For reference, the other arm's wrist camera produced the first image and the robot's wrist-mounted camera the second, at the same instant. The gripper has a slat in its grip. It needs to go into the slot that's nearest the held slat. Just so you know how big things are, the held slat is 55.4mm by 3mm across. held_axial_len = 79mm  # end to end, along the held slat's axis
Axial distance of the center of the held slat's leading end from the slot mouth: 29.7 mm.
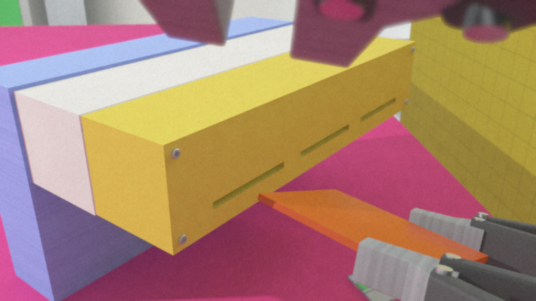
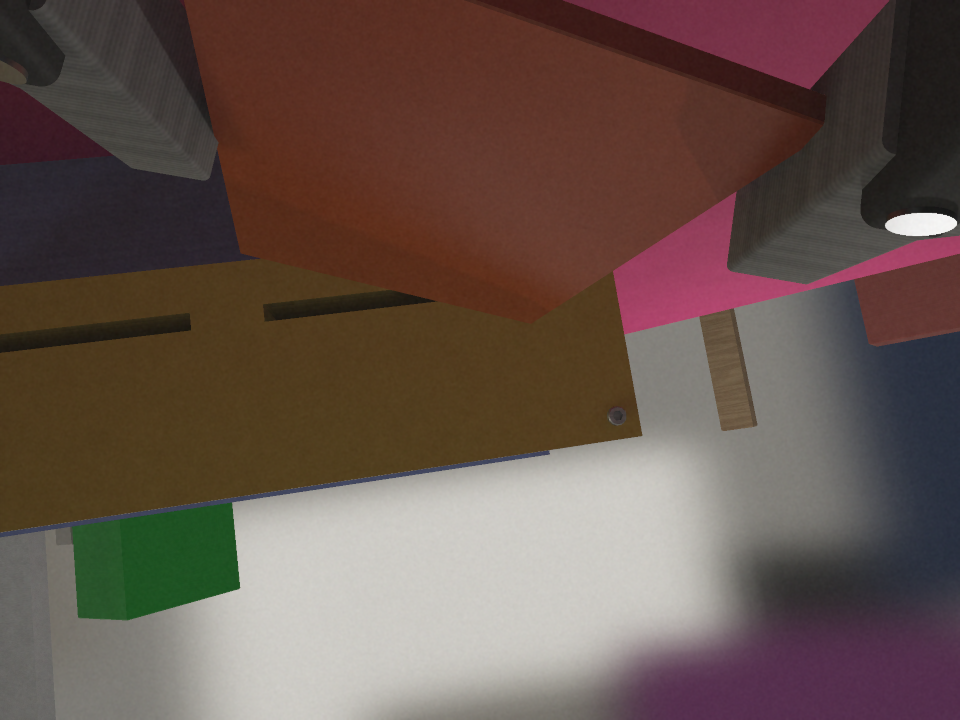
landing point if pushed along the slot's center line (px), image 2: (395, 317)
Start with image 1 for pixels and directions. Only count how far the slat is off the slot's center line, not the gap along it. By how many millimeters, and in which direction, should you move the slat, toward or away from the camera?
3.3 mm away from the camera
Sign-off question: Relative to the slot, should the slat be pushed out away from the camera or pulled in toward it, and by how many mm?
Out away from the camera, 3.3 mm
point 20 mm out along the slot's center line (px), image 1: (283, 195)
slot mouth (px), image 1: (251, 183)
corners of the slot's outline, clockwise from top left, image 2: (262, 304), (506, 276), (509, 293), (264, 321)
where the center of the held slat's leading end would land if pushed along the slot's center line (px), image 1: (250, 176)
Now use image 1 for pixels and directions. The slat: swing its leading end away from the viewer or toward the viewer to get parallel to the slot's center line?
toward
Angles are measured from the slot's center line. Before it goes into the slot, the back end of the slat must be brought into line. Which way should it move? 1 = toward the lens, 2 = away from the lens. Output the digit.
2
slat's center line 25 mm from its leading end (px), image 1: (341, 213)
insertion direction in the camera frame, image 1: [-0.79, -0.25, 0.56]
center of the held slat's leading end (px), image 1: (299, 193)
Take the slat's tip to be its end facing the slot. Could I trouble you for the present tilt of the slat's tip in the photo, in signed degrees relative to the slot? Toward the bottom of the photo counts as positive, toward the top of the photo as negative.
-5°
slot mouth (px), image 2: (388, 298)
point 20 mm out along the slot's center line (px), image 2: (386, 274)
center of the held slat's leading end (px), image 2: (394, 283)
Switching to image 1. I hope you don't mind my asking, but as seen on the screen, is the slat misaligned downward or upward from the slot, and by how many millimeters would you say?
Upward, 3.2 mm
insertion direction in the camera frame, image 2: [-0.11, 0.15, 0.98]
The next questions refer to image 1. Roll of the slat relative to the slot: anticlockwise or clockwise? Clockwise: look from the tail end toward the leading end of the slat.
clockwise
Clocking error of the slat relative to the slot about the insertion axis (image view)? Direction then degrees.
CW 19 deg
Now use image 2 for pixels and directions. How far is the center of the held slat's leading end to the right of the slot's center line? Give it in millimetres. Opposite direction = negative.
+1.6
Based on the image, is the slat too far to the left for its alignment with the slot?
No
